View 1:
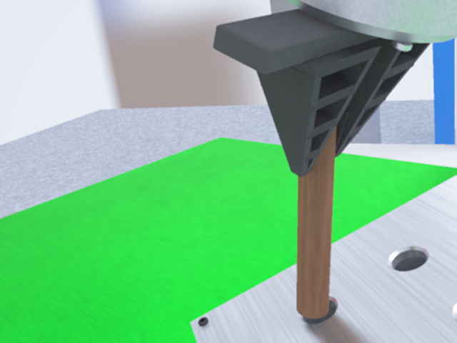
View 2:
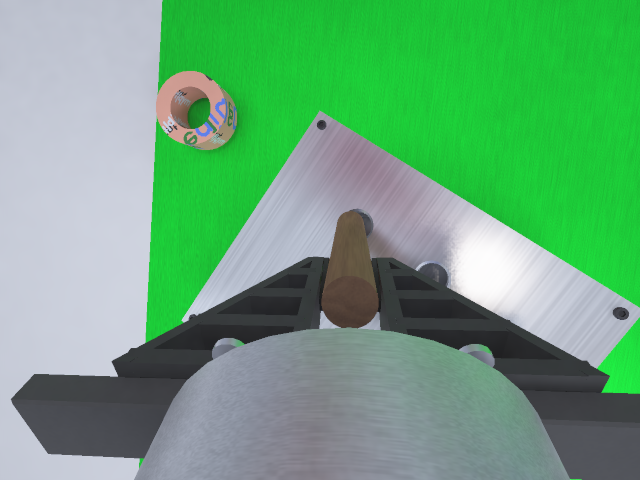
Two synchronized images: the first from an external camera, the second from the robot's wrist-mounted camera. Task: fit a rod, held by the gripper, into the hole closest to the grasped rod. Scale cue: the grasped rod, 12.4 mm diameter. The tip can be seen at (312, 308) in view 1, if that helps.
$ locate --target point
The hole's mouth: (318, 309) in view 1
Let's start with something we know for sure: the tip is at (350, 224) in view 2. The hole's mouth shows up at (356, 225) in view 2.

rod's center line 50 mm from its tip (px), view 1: (315, 190)
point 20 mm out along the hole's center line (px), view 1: (299, 268)
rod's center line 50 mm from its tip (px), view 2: (350, 253)
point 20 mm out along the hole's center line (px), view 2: (345, 220)
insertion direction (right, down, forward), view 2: [0.29, 0.08, 0.95]
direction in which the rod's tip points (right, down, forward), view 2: [0.06, -0.22, 0.97]
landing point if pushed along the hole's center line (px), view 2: (351, 224)
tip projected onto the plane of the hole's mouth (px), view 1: (314, 313)

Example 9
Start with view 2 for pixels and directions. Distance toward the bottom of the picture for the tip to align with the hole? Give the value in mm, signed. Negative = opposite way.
0.4

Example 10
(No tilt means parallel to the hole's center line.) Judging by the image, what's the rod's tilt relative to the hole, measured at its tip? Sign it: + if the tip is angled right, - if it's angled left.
-13°

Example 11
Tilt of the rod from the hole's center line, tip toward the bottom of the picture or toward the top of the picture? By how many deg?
up, 17°

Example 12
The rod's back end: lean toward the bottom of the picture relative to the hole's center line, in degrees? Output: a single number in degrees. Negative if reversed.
17
